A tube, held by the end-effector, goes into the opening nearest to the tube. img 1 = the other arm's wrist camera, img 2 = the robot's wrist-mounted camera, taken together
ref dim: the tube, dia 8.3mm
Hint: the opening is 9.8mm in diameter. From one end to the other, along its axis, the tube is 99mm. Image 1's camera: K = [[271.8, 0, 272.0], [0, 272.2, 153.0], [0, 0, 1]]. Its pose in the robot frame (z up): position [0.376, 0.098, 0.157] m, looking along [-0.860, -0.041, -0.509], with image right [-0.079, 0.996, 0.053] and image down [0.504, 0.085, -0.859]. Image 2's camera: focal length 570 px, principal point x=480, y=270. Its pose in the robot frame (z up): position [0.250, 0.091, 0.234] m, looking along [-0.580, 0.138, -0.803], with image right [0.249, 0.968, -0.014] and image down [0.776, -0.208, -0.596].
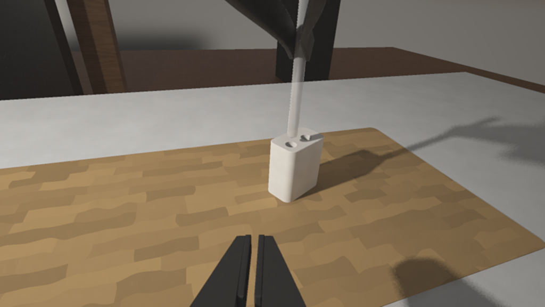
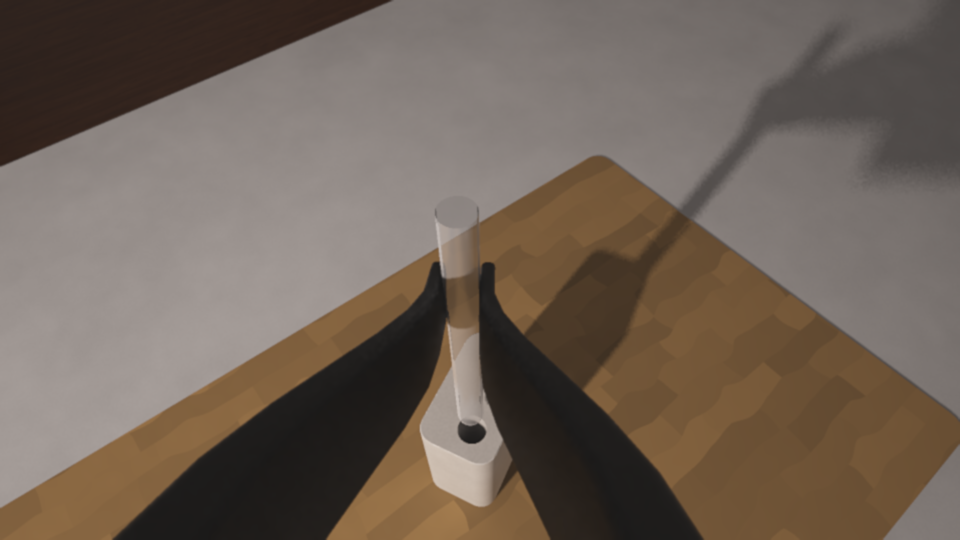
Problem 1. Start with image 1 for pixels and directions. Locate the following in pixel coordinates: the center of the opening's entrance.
x=291, y=144
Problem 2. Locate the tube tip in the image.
x=292, y=137
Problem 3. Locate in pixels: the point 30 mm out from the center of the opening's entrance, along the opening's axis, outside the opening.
x=294, y=109
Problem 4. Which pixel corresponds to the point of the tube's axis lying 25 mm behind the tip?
x=294, y=108
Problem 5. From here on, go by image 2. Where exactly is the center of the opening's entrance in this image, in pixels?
x=472, y=429
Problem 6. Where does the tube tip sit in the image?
x=470, y=417
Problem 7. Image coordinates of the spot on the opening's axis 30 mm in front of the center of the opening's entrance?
x=469, y=391
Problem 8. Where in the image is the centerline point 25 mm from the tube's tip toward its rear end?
x=468, y=383
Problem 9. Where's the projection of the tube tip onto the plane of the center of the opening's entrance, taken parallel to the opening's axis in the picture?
x=471, y=423
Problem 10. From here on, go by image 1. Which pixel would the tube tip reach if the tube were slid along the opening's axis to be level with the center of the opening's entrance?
x=291, y=143
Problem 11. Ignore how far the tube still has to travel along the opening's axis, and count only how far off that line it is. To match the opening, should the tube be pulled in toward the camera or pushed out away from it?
Pulled in
